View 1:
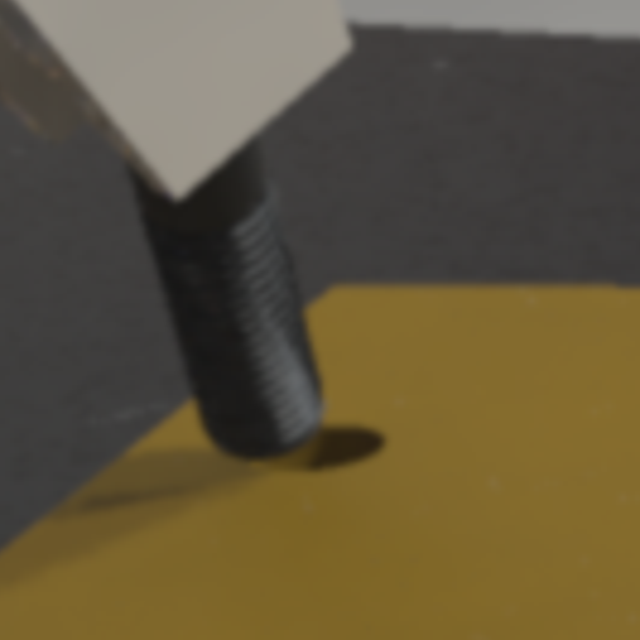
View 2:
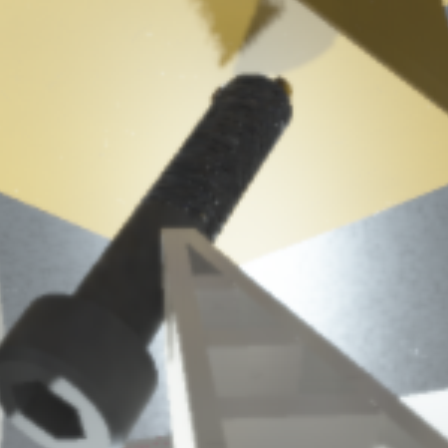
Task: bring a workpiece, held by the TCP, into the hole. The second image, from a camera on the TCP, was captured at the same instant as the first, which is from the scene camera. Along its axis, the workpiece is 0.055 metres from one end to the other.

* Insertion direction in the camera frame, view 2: [0.01, -0.87, 0.49]
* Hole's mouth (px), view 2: (251, 97)
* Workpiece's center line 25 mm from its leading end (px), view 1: (208, 203)
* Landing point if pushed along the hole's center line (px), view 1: (269, 460)
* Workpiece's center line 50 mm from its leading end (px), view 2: (73, 374)
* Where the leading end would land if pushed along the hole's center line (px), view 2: (254, 79)
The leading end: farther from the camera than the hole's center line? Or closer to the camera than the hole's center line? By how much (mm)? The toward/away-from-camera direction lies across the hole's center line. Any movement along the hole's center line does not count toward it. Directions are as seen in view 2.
Closer, 4.0 mm
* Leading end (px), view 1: (263, 413)
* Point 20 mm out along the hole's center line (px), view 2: (270, 226)
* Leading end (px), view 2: (257, 103)
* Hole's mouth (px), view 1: (316, 448)
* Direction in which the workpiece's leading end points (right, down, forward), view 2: [0.53, -0.60, 0.60]
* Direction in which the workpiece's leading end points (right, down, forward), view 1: [0.10, 0.53, 0.85]
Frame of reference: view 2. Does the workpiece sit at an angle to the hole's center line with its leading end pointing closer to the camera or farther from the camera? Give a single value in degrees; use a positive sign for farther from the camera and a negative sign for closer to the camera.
24
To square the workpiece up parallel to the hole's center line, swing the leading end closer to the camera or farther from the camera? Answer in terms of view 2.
Closer
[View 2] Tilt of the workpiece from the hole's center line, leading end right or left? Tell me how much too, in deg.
Right, 26 degrees
